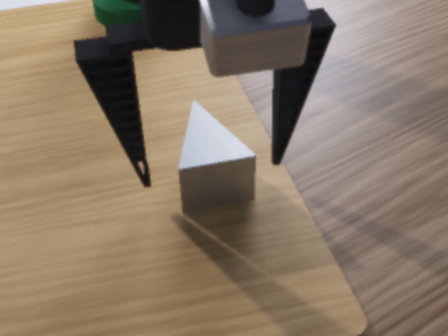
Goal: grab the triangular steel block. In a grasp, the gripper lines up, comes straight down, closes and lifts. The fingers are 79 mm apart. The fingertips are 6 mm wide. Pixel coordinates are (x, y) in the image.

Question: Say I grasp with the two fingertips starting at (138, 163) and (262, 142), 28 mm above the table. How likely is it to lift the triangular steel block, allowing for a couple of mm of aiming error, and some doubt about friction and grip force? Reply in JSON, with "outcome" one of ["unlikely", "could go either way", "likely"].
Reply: {"outcome": "likely"}
